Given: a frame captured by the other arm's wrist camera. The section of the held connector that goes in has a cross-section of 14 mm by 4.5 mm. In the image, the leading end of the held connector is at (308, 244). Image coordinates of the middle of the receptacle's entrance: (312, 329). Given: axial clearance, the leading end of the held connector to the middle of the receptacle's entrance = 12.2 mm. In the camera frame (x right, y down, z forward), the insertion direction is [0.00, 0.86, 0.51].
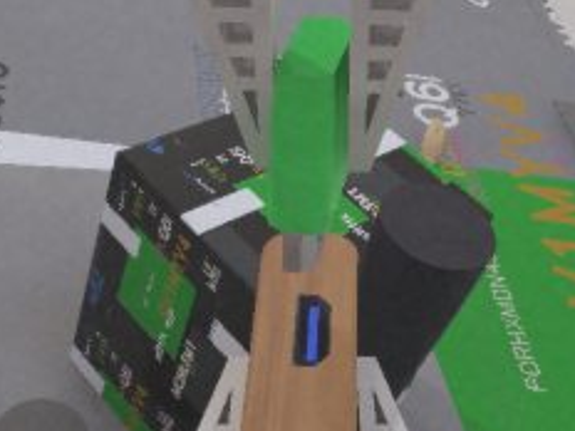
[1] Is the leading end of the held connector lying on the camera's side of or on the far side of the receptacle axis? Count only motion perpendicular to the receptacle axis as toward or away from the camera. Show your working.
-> Leading end at (308, 244), receptacle at (312, 329)
Gap along the axis ≈ 12.2 mm
Pushed straight in, it lands at (308, 306)
Its miss has a component of 22.1 px away from the camera
Scale that way ≈ 4.69 px/mm
Offset = 22.1 / 4.69 = 4.7 mm
=> Far side
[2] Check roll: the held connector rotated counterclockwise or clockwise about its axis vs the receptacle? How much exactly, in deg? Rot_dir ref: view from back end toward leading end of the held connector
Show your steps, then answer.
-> Across its leading end, its midline runs from (293, 242) to (323, 247)
Matched to the receptacle, that would run from (293, 243) to (323, 245)
So it's rolled about 11° clockwise
=> Clockwise, 11 degrees
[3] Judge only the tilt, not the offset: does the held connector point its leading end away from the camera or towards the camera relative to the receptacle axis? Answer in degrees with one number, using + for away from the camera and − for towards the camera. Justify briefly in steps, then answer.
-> If it were straight, the held connector would be seen about 50° from end-on
It's seen about 52° from end-on
Its back end leans 52 - 50 = 2° away from the camera, so its leading end points towards the camera
=> -2
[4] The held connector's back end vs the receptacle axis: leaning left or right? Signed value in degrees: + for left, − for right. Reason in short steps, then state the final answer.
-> Leading end at (308, 244)
30 mm back along its center line: (316, 66)
If it were straight, that would be at (308, 68)
The difference has a component of 8.2 px right
At about 7.53 px/mm, that's 8.2 / 7.53 = 1.1 mm
Its back end leans asin(1.1 / 30) = 2° that way, so its leading end points left
=> -2
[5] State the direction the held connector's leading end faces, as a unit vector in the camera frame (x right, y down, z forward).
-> [-0.03, 0.87, 0.49]
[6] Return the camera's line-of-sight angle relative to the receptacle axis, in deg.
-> 46 degrees
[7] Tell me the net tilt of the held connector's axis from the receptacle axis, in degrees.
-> 3 degrees
